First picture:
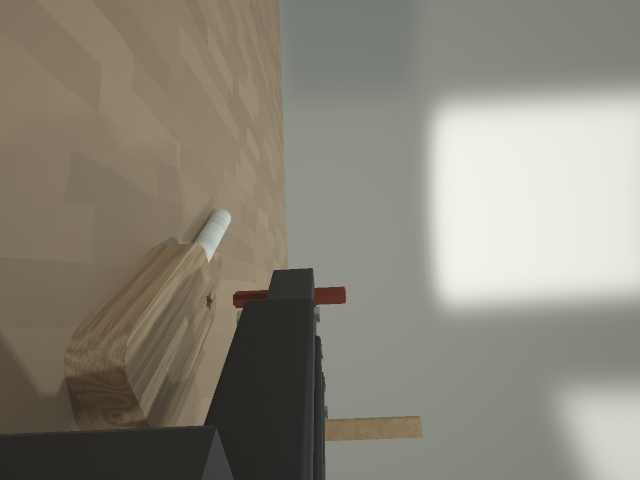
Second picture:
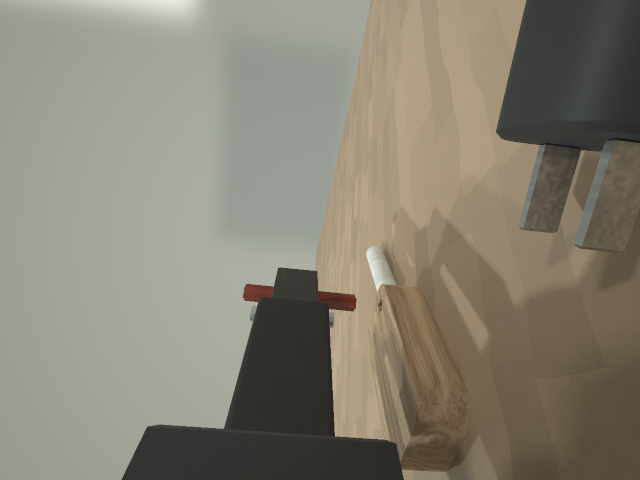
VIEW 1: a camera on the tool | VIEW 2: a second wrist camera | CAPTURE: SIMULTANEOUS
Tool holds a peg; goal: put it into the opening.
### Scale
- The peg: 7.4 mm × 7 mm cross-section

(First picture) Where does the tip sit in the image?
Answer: [234, 299]
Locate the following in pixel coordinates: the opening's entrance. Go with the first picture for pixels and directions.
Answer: [209, 301]
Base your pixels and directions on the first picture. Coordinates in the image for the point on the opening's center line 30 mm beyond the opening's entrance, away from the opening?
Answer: [277, 297]
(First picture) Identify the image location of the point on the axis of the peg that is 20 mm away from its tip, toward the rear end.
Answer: [279, 297]
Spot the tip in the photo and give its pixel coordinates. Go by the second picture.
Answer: [355, 303]
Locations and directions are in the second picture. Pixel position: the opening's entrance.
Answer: [380, 305]
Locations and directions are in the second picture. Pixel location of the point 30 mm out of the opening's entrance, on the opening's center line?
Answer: [313, 299]
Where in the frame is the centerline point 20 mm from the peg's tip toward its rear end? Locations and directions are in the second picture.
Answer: [310, 298]
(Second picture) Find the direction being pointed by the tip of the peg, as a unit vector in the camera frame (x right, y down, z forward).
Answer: [0.99, 0.11, 0.06]
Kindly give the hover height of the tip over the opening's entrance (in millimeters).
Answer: 11
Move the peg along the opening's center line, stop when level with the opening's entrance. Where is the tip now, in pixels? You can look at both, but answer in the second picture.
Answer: [380, 305]
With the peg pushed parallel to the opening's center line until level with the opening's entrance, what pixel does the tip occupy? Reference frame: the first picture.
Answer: [209, 301]
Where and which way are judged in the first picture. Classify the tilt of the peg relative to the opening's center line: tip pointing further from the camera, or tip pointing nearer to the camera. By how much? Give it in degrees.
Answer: 0 deg
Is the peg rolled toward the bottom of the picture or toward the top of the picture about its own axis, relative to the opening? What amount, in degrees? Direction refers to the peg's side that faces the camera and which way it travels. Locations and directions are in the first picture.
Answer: 0 deg
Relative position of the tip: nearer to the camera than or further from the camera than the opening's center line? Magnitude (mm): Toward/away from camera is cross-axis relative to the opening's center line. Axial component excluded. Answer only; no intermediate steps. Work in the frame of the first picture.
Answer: 0 mm
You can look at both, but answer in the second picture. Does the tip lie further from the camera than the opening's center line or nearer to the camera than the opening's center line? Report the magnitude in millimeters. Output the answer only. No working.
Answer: 0 mm
